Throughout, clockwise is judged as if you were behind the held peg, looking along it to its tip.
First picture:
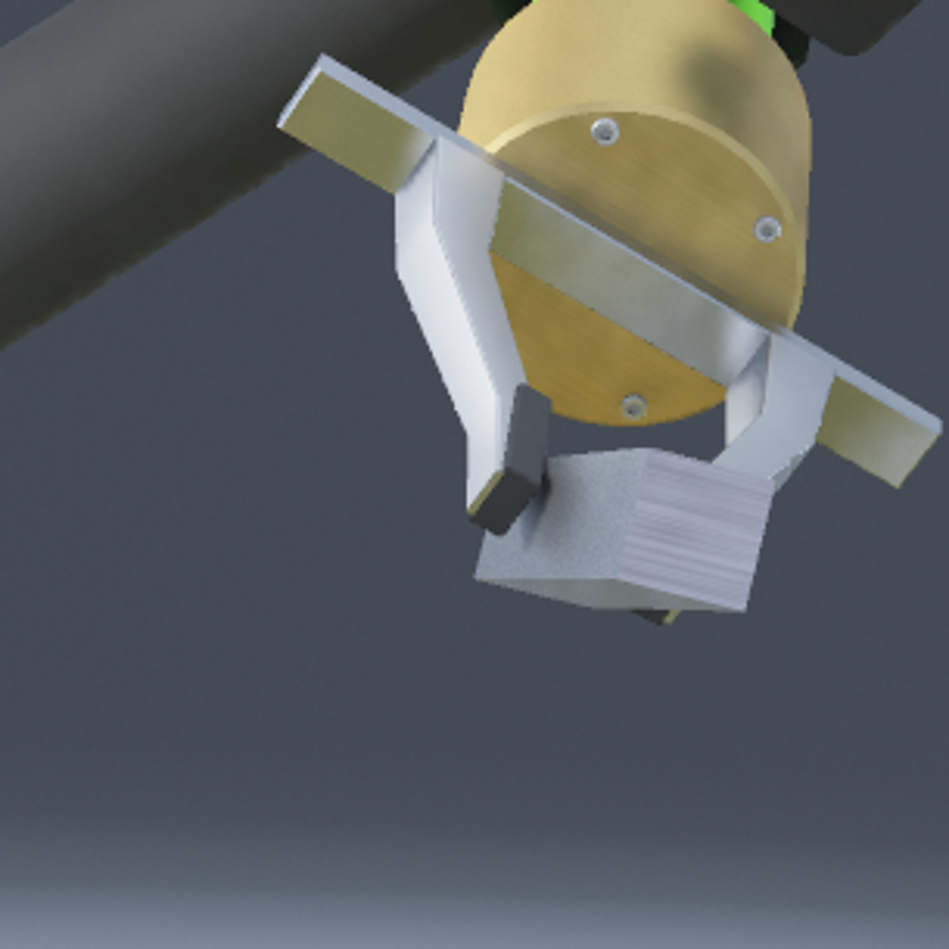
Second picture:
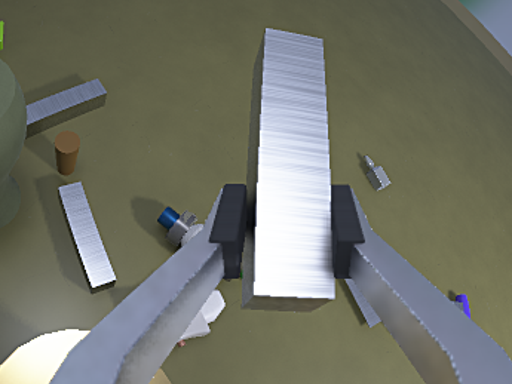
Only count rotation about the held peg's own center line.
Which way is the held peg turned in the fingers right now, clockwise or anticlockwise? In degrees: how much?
15° clockwise
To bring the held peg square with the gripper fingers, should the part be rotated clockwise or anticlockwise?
anticlockwise
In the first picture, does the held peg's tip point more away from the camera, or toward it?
toward
